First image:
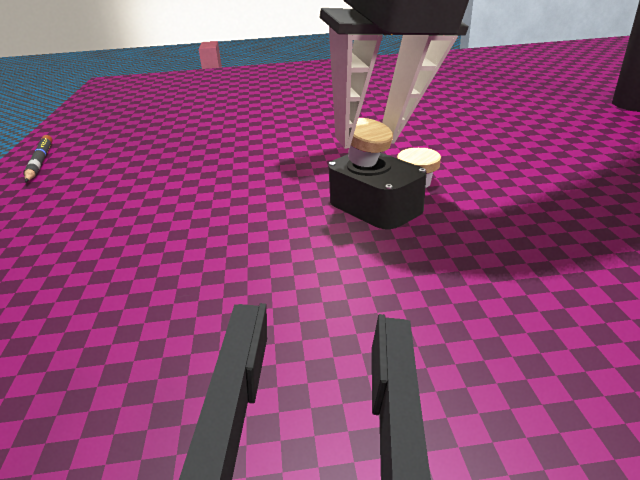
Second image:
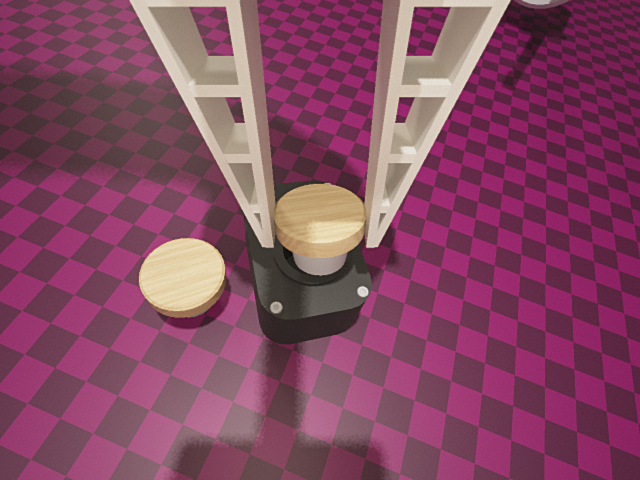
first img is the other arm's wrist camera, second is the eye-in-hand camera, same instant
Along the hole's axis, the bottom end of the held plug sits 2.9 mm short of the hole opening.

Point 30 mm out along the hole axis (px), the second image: (321, 202)
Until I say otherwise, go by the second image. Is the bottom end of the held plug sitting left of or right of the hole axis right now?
Right
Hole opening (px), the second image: (311, 249)
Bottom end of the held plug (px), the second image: (320, 255)
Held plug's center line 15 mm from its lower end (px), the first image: (367, 140)
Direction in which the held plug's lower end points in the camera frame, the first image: [-0.17, 0.74, 0.65]
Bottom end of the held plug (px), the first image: (362, 158)
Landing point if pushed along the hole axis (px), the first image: (362, 162)
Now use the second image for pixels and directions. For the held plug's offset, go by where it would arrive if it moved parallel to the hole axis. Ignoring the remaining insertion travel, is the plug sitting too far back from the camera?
No.
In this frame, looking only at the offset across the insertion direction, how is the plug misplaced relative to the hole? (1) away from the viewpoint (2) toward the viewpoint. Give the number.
2
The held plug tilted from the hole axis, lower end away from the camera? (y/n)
No
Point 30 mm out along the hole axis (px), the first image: (369, 122)
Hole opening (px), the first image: (369, 163)
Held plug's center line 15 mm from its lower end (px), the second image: (320, 226)
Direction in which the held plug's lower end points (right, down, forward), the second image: [0.00, 0.73, 0.69]
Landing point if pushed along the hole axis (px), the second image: (319, 259)
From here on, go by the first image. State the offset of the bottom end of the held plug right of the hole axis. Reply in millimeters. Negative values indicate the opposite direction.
-4.8
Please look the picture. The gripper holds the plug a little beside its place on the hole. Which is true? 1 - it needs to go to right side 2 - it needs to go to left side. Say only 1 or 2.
1
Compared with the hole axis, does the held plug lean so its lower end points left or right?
Left
